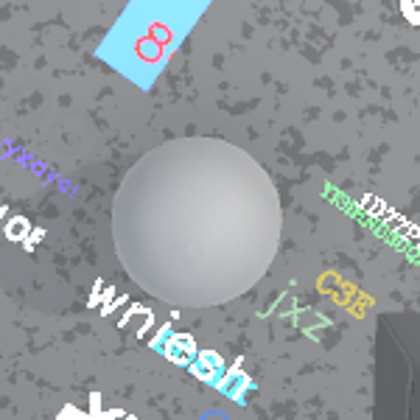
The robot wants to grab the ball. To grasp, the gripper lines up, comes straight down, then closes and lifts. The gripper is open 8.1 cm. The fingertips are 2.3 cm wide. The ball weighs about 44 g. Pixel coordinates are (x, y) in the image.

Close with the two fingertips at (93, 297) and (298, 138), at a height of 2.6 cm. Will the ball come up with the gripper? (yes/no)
yes
